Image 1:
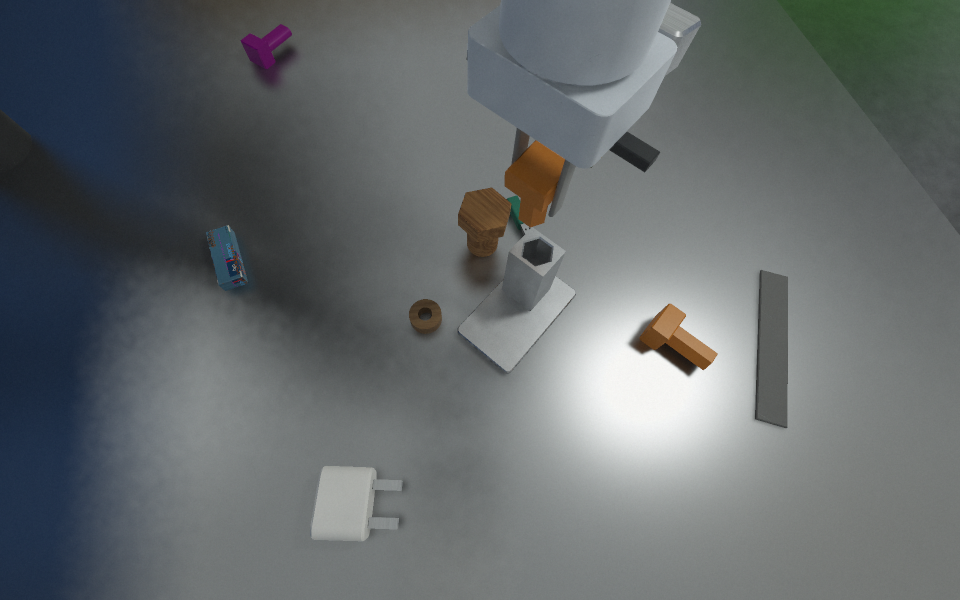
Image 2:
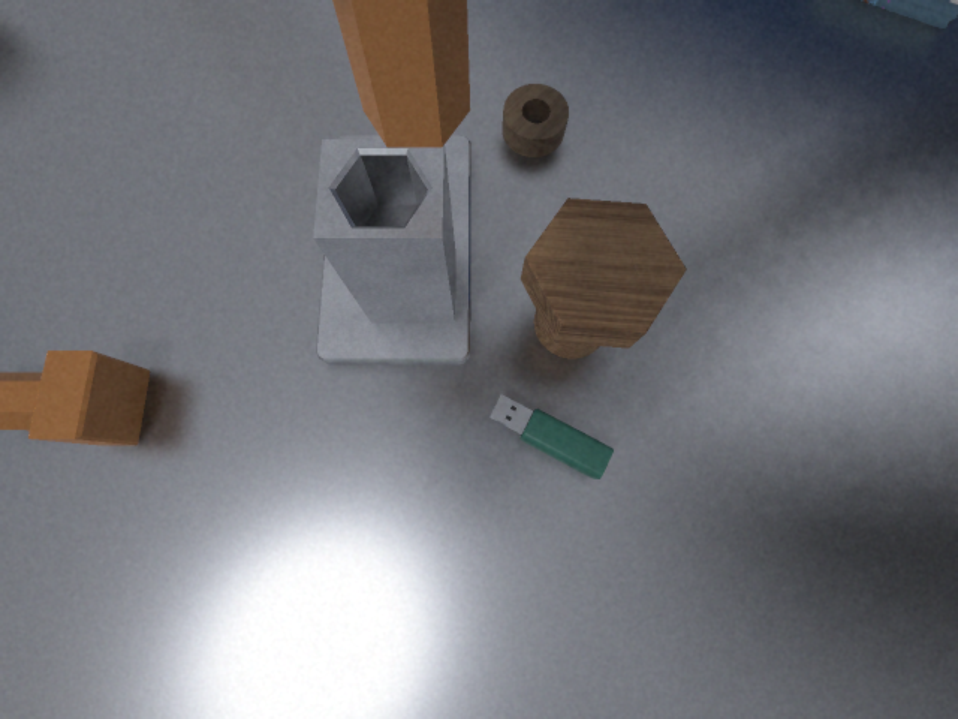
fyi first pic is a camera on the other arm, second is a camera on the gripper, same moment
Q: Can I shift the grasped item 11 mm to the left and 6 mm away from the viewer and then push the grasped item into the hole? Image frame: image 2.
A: No. Swing the grasped item's upper end 6° toward the viewer, pivoting on its tip. Then make that move, and slide it straight in.

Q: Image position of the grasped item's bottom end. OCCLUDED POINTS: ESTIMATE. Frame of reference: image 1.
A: (532, 214)

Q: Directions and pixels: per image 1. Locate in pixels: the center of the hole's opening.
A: (537, 251)

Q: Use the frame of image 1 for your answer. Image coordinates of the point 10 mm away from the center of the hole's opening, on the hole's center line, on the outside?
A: (539, 243)

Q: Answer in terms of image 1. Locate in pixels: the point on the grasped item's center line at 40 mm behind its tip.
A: (538, 177)

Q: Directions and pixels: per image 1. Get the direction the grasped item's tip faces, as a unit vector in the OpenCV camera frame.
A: [0.03, 0.32, 0.95]

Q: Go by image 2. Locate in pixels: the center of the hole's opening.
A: (380, 187)

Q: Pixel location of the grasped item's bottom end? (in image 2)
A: (417, 113)

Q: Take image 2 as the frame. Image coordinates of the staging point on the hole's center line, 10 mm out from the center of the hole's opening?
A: (371, 159)

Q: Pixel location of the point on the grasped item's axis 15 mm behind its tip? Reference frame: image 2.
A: (404, 29)

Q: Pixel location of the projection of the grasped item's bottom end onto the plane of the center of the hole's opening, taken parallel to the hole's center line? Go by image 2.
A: (431, 199)

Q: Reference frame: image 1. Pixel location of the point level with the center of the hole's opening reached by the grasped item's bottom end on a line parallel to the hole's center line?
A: (526, 238)
